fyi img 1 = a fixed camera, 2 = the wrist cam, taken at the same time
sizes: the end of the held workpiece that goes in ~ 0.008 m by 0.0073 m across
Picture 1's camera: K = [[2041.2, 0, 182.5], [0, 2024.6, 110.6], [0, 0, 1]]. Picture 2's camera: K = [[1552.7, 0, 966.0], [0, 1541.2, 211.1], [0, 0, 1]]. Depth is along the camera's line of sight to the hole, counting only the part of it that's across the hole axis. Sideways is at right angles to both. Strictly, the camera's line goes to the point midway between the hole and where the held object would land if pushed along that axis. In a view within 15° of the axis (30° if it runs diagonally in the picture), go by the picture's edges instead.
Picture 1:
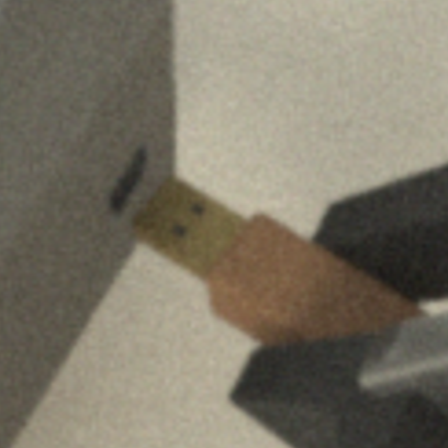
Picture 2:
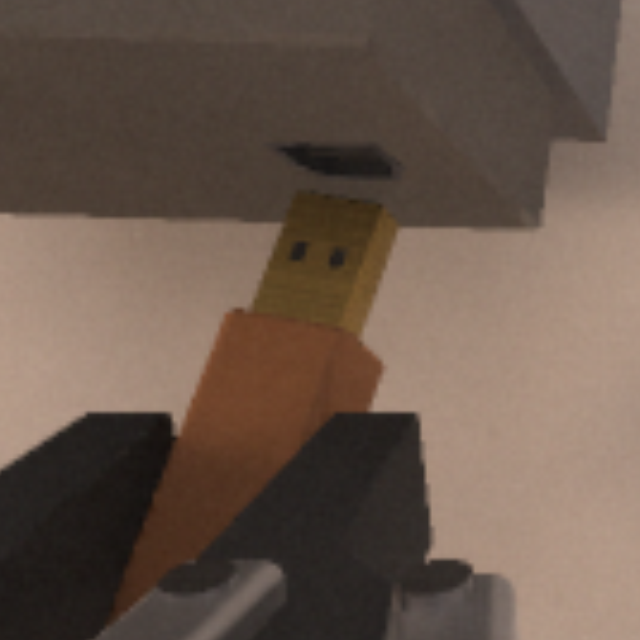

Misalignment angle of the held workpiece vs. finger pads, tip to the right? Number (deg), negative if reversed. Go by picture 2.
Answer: 10.1

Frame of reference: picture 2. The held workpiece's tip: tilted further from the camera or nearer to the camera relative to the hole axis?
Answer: further

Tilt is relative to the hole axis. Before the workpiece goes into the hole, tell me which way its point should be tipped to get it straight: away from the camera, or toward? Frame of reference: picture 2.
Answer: Toward

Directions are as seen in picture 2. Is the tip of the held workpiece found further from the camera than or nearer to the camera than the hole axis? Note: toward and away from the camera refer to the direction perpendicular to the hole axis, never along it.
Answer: further

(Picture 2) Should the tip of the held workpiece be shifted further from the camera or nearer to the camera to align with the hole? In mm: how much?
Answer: nearer, 4.0 mm
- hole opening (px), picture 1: (128, 183)
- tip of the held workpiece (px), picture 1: (153, 211)
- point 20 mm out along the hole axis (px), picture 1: (278, 256)
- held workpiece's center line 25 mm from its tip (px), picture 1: (324, 317)
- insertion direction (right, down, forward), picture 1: [-0.88, -0.42, 0.23]
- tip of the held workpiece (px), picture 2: (354, 212)
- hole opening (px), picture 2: (341, 162)
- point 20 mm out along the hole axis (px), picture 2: (305, 383)
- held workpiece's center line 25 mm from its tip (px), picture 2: (256, 479)
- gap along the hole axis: 3.3 mm
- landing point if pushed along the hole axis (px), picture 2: (360, 178)
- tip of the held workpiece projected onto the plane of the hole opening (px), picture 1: (129, 199)
